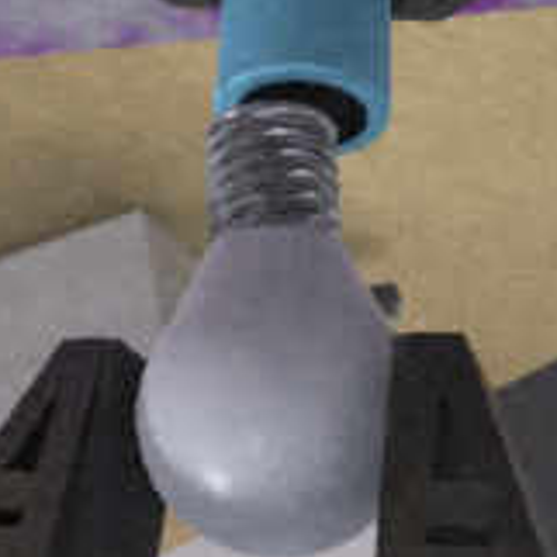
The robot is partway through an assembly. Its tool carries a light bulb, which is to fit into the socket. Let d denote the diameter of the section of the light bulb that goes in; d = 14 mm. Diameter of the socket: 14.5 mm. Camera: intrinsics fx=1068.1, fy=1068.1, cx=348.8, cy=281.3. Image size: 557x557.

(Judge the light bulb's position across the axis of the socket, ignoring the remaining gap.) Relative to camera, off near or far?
Near
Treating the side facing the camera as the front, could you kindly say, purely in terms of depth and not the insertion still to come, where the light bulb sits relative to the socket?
In front of it
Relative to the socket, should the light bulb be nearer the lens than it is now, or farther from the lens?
Farther
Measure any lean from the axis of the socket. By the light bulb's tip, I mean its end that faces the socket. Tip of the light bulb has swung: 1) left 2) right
1
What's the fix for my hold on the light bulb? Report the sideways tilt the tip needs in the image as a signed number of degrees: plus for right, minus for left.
5°
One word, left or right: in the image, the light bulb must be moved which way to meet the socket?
right
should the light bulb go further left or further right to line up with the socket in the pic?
further right
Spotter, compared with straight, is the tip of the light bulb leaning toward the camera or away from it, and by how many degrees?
Toward the camera, 2°
